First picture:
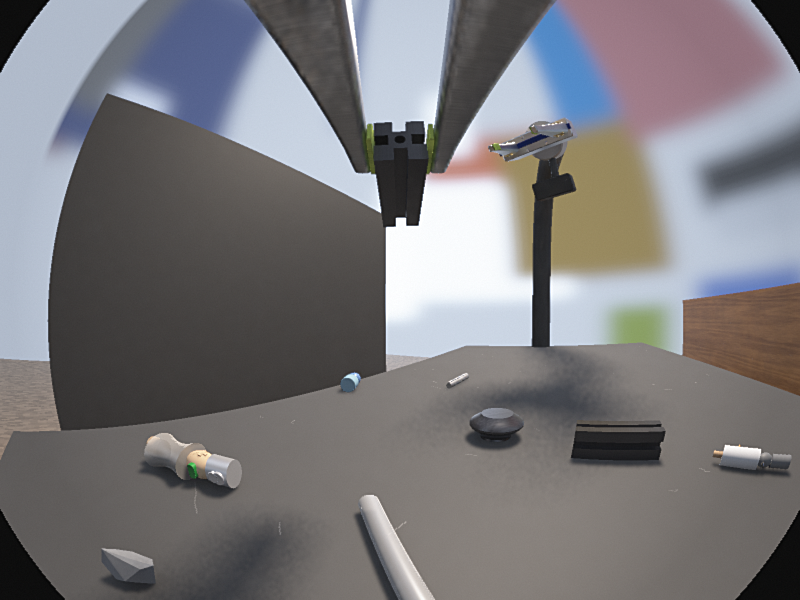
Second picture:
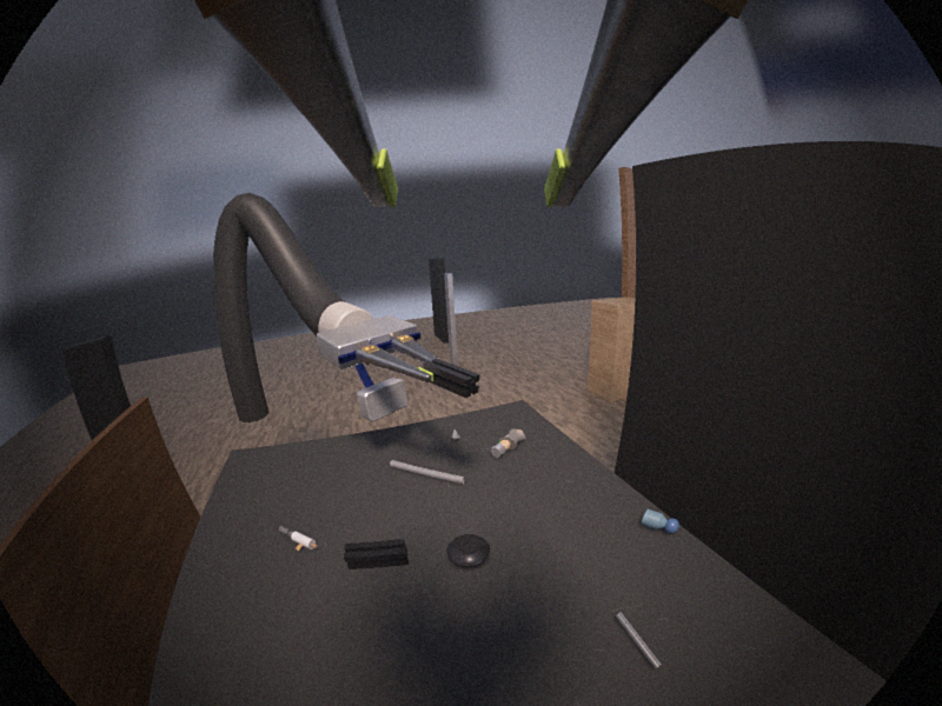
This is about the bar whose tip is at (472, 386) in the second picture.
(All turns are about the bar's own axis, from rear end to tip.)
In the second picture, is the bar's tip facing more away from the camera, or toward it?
toward
